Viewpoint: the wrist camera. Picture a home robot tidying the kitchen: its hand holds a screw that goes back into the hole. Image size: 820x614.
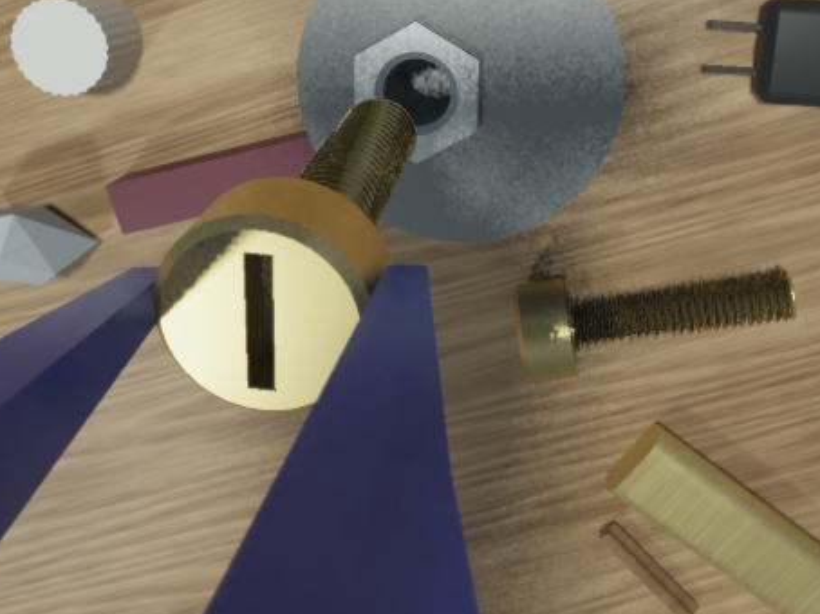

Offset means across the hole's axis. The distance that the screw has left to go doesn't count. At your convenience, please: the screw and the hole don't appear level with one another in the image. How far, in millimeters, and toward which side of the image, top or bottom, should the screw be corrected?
Toward the top, 1.1 mm
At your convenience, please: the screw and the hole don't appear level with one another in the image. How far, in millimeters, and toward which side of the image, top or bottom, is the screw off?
Toward the bottom, 1.1 mm
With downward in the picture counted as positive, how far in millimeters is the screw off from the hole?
+1.1 mm
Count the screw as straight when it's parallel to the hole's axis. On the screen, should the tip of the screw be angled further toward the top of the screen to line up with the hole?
No
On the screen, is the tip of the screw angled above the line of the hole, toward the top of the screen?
Yes
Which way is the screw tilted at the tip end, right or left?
Right
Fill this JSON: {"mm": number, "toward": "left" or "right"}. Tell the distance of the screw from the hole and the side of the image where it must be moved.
{"mm": 2.0, "toward": "right"}
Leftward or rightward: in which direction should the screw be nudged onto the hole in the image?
Rightward
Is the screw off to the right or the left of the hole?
It's off to the left.
